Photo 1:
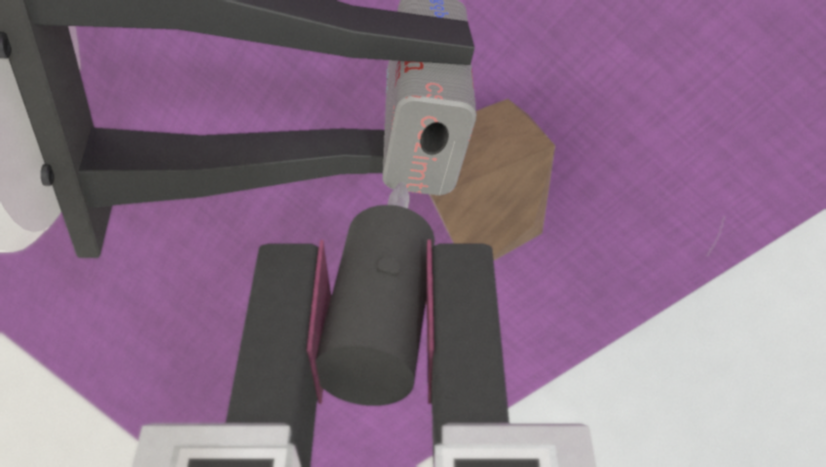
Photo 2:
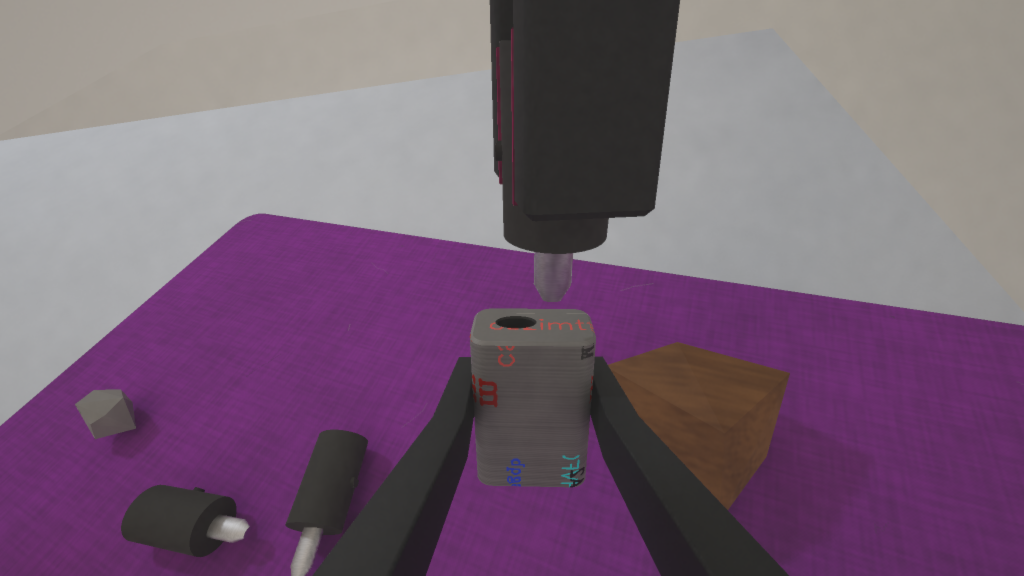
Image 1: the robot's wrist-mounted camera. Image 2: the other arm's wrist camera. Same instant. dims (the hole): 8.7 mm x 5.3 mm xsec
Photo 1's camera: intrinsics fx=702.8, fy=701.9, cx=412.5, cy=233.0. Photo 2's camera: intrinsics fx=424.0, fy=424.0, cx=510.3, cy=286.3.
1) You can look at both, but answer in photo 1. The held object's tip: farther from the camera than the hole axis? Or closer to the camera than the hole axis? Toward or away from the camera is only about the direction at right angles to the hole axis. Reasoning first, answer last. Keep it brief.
Photo 1: tip at [401, 188], hole at [434, 138]
Photo 2: tip at [551, 299], hole at [516, 322]
Let g be the gap along the axis, d the offset away from photo 1's camera, and s the offset to the right in photo 1
s ≈ -7.2 mm
In photo 1 it looks 10.3 mm out along the axis: 0.65 g + 0.76 d + 0.03 s = 10.3
In photo 2 it looks 7.5 mm across the axis (right is positive): 0.99 d - 0.15 s = 7.5
Solving: g = 8.6 mm, d = 6.5 mm
=> farther
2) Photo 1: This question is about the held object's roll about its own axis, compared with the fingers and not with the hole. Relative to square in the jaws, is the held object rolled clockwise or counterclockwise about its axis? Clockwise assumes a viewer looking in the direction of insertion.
clockwise
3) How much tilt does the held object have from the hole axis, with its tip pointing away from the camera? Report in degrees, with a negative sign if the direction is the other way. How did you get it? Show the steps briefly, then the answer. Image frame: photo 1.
If it were straight, the held object would be seen about 45° from end-on
It's seen about 44° from end-on
Its tail end leans 45 - 44 = 1° closer to the camera, so its tip points farther from the camera
=> 1
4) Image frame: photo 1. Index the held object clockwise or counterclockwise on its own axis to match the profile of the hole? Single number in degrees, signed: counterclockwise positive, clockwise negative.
2
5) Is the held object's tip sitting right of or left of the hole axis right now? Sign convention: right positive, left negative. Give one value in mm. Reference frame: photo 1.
-7.2
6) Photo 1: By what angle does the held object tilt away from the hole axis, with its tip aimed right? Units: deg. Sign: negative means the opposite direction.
7
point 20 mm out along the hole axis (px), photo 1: [436, 205]
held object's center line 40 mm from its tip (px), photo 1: [370, 343]
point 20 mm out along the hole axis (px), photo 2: [515, 238]
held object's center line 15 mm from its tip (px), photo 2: [554, 233]
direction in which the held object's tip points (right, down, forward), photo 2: [0.01, 0.86, 0.51]
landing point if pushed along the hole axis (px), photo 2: [550, 335]
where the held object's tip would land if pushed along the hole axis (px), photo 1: [401, 161]
